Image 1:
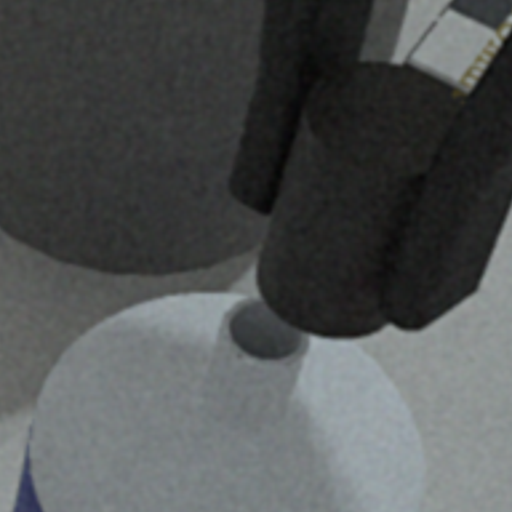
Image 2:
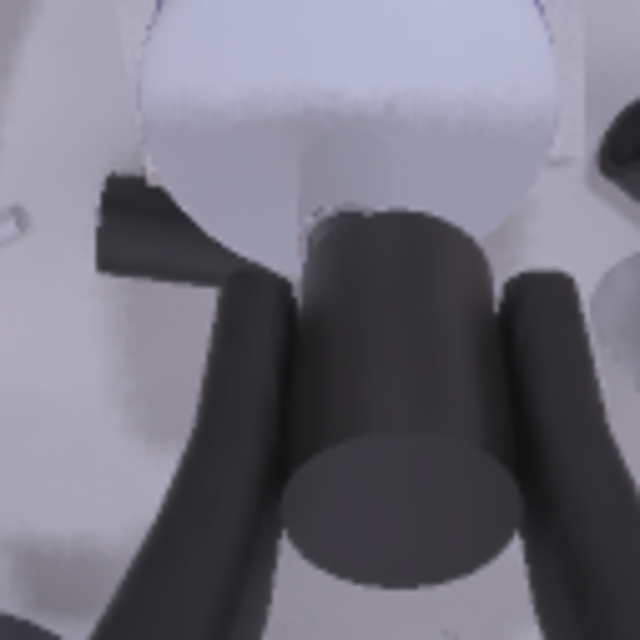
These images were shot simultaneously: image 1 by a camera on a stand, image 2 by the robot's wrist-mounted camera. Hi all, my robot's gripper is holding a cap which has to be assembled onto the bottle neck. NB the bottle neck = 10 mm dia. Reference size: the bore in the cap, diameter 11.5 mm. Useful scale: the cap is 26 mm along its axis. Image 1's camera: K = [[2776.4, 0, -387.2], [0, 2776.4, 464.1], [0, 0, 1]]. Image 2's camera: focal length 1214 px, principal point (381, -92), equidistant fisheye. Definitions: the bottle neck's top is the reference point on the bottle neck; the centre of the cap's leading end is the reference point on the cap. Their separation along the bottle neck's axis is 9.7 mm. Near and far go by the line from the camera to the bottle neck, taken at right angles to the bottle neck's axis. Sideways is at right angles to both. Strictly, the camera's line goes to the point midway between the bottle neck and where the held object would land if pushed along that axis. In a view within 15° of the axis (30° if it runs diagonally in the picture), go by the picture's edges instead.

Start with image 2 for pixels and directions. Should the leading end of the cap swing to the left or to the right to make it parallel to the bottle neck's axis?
left
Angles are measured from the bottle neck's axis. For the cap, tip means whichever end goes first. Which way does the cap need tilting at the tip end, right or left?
Left
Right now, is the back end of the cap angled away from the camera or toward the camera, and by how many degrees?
Toward the camera, 2.7 degrees
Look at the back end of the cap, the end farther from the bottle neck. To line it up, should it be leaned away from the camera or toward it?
Away
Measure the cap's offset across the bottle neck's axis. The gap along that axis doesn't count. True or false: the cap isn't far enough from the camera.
True
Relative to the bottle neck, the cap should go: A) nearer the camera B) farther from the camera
B
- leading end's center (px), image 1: (329, 284)
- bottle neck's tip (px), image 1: (266, 330)
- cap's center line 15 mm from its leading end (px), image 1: (360, 191)
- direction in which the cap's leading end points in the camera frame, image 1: [-0.01, 0.60, 0.80]
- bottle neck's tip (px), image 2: (350, 247)
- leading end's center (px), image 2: (397, 287)
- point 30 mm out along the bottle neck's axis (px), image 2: (355, 495)
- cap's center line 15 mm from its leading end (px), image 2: (399, 407)
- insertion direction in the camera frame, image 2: [-0.03, -0.37, 0.93]
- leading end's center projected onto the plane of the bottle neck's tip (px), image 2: (392, 219)
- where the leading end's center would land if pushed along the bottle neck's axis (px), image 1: (310, 337)
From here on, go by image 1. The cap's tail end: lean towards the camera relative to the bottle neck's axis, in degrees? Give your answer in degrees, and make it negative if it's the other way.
-3.2
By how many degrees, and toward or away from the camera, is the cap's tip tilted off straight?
3.2 degrees, toward the camera.
